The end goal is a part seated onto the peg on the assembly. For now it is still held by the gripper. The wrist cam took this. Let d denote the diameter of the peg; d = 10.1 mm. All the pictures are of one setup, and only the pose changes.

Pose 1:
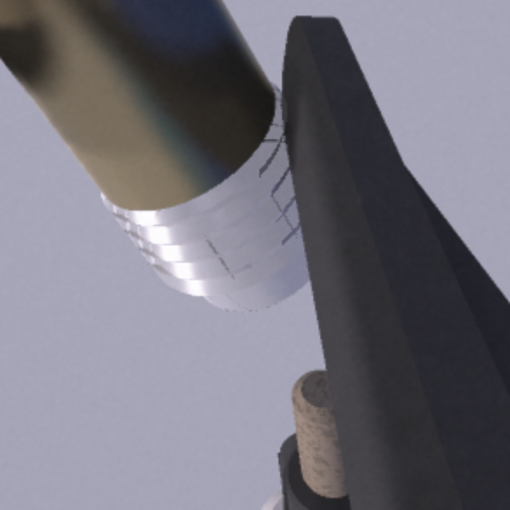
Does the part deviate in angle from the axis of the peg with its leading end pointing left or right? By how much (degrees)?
right, 19°
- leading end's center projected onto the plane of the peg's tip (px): (282, 396)

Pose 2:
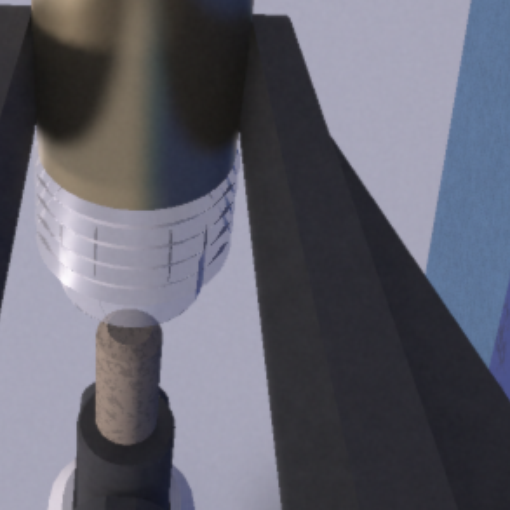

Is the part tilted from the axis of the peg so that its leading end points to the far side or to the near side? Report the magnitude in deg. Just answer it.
0°

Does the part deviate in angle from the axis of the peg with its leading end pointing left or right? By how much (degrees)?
0°
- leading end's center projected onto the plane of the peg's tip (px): (129, 327)

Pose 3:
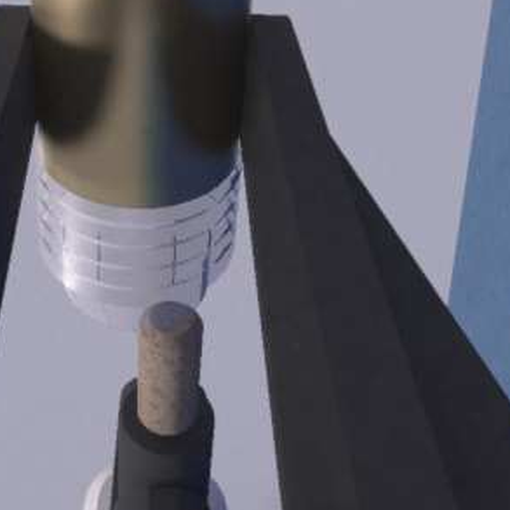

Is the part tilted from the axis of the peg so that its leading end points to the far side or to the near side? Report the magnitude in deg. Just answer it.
0°

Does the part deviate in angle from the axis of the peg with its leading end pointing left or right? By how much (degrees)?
0°
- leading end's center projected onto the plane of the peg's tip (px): (134, 343)

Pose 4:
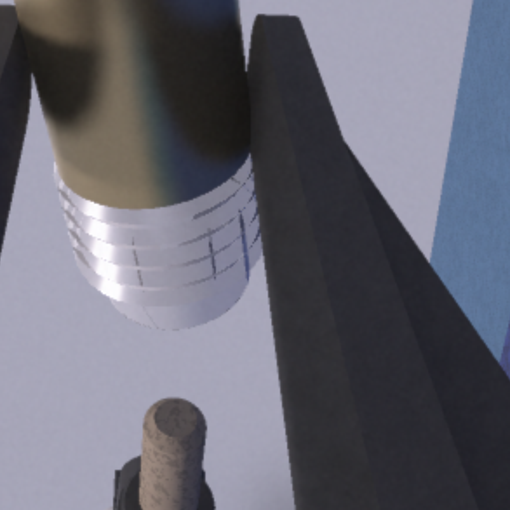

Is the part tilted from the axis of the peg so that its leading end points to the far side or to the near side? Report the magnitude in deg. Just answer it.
0°

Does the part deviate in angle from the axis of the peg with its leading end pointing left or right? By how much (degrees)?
right, 11°
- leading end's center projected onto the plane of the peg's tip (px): (167, 407)

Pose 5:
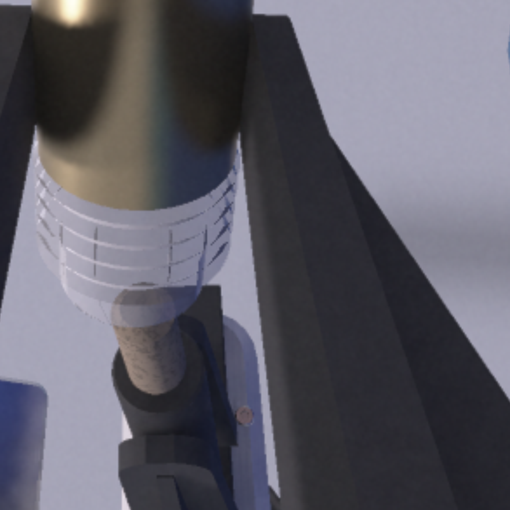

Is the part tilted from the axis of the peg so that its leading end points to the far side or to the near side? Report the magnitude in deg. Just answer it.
near side, 13°

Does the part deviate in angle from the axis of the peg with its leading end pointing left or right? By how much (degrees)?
left, 12°
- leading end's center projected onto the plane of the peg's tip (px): (141, 307)

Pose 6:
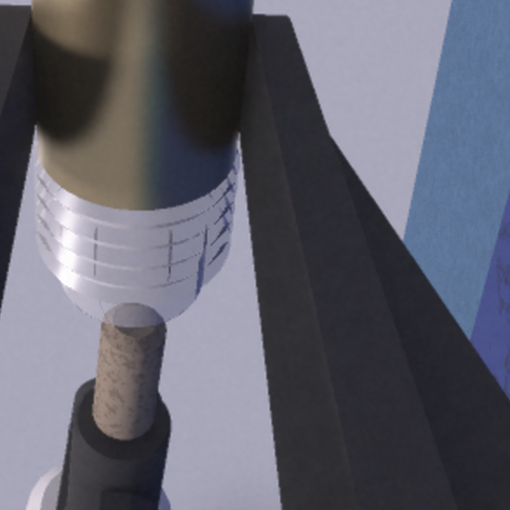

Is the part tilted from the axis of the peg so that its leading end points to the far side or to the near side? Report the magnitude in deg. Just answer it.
far side, 2°

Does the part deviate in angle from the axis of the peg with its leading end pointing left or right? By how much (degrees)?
right, 3°
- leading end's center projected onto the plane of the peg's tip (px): (125, 328)

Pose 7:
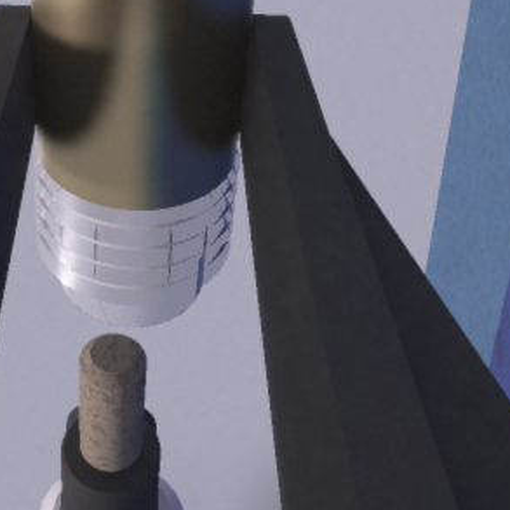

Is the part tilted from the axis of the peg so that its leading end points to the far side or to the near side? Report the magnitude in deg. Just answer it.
0°

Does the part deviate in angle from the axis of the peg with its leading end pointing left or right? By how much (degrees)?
0°
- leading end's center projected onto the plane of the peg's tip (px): (129, 333)

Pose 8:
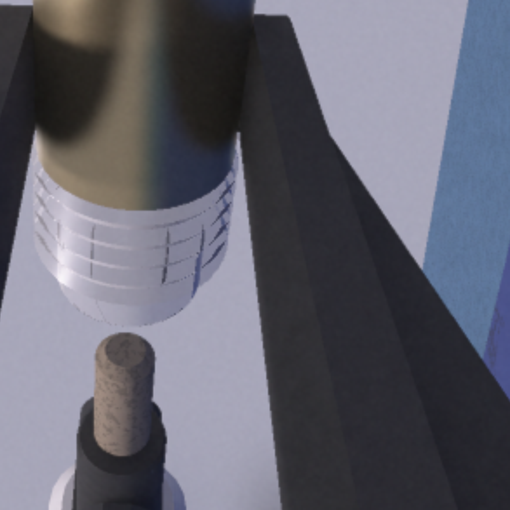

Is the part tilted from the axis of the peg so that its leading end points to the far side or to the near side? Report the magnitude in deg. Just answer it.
0°

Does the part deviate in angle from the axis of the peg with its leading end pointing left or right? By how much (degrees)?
left, 1°
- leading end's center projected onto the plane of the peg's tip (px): (123, 383)
